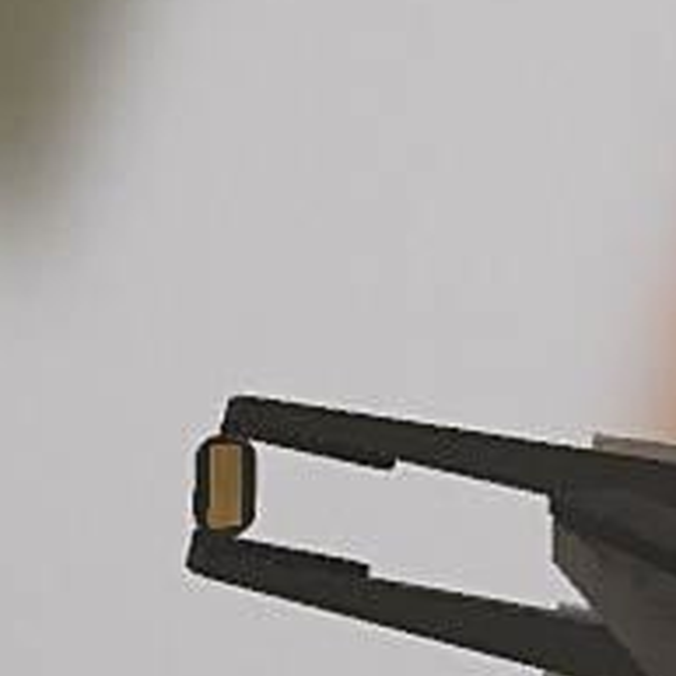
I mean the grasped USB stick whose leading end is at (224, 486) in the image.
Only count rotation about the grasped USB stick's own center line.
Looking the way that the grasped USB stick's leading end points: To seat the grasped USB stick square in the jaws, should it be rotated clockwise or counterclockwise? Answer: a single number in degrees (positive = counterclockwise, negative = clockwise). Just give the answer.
13.6
